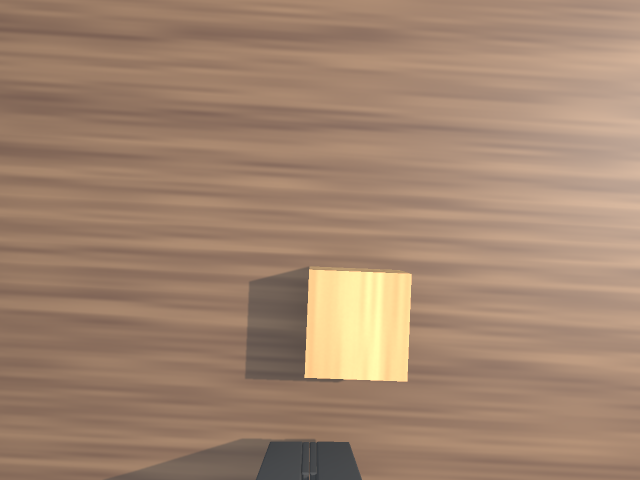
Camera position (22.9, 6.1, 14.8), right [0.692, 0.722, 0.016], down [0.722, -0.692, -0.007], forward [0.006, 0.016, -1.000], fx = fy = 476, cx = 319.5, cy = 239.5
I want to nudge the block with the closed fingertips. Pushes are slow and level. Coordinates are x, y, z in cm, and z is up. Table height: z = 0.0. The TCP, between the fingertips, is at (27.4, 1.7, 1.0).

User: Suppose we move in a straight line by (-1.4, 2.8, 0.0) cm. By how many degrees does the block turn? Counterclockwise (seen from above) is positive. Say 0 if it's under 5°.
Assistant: 0

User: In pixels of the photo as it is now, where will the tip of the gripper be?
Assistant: (345, 358)

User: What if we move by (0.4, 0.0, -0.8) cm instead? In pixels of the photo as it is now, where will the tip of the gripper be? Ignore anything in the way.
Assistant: (318, 457)
